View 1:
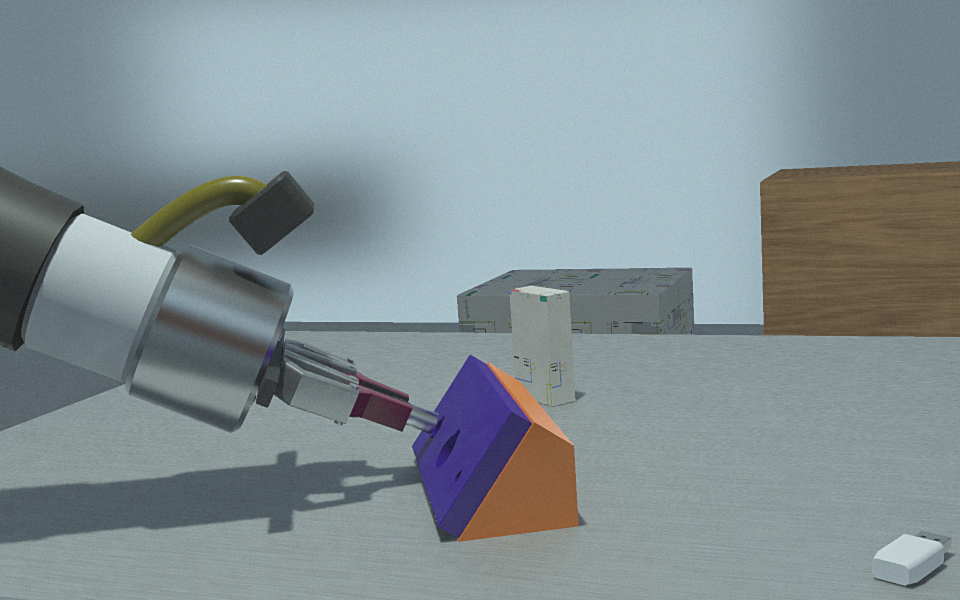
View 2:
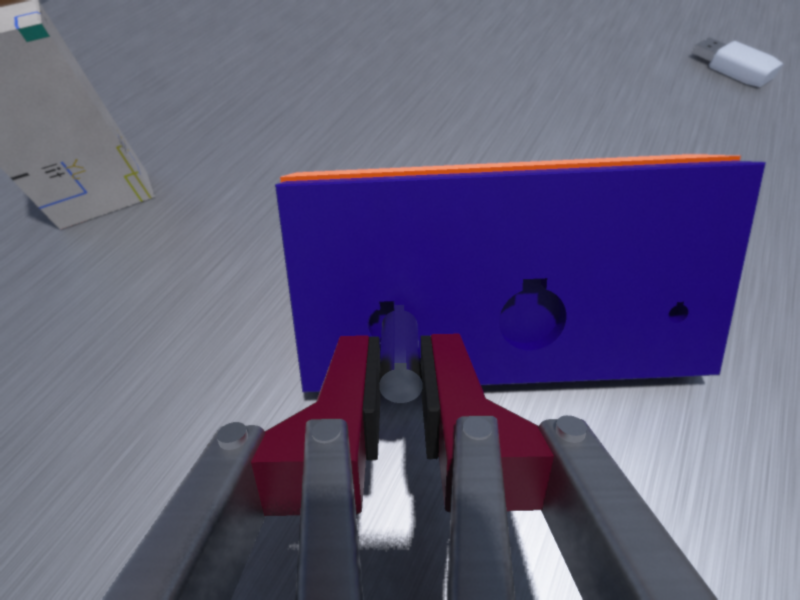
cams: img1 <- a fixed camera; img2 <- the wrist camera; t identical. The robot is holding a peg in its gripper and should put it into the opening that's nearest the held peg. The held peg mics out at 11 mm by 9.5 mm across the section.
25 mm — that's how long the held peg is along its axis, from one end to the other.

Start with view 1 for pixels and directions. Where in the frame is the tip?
[433, 425]

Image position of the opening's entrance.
[436, 428]

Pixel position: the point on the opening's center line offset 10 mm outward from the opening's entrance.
[420, 418]

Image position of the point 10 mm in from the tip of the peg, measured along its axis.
[415, 418]

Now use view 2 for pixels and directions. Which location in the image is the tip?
[399, 325]

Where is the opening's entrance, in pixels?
[387, 326]

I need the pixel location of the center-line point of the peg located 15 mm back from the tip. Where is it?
[400, 358]

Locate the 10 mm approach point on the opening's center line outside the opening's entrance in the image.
[387, 341]

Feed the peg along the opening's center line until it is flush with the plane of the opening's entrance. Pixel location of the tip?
[399, 321]

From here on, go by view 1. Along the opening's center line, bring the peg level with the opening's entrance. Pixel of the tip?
[438, 428]

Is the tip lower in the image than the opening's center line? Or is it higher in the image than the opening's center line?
Higher

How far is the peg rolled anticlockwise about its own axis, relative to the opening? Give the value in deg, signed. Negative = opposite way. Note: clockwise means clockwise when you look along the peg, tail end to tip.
-1

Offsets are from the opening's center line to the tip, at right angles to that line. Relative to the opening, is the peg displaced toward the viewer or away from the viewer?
Toward the viewer

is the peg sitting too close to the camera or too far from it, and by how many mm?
too close to the camera, 3.4 mm

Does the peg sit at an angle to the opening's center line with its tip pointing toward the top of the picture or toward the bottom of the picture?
Up

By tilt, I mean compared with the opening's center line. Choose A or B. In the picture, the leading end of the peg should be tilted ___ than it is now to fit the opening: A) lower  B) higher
A

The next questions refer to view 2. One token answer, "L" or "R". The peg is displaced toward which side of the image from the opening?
R

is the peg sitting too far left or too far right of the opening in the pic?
too far right
